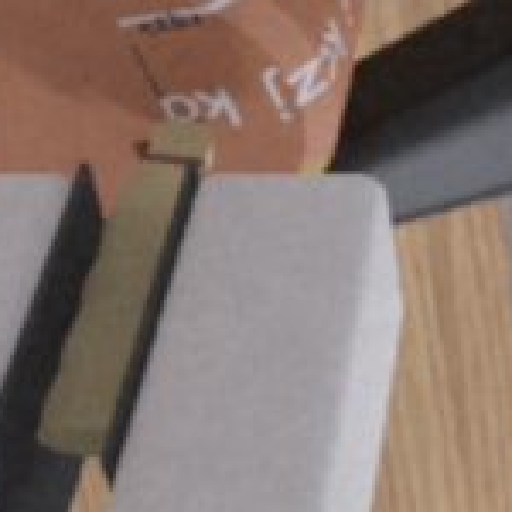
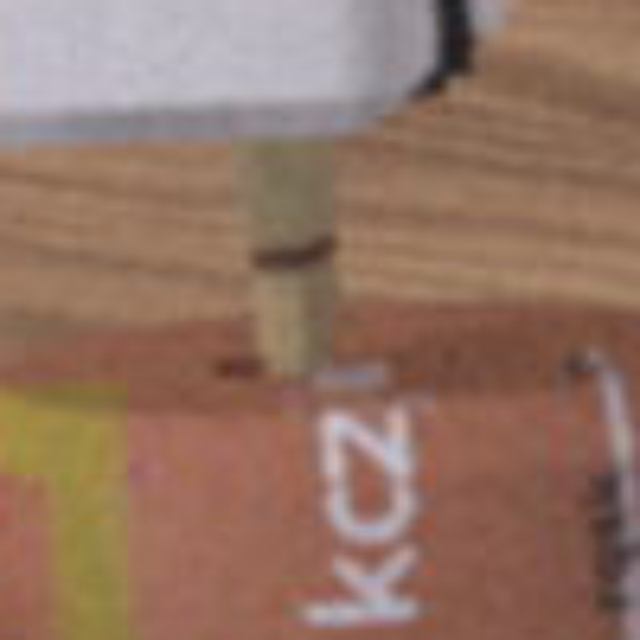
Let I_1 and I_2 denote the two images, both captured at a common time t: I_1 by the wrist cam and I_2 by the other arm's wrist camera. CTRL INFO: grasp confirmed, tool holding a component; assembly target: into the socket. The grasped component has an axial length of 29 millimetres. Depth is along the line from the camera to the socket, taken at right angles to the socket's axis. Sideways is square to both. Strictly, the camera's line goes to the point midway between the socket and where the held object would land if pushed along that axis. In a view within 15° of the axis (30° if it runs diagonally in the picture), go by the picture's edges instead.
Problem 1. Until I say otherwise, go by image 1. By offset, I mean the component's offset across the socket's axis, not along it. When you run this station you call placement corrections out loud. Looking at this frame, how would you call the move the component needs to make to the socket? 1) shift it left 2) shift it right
1

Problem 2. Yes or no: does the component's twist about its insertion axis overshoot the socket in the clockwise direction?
Yes

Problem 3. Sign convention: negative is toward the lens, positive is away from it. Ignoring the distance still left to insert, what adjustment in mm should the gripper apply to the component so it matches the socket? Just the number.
3

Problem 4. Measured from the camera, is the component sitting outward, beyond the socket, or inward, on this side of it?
Inward

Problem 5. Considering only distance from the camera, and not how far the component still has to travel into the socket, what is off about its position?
It is too close to the camera

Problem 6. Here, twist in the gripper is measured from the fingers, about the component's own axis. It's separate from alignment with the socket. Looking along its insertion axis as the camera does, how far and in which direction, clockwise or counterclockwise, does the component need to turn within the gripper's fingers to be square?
It needs to turn 9° counterclockwise in the fingers.

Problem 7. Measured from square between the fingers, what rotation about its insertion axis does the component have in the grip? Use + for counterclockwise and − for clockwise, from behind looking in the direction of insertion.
-9°

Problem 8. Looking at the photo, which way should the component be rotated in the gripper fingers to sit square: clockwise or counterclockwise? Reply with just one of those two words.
counterclockwise
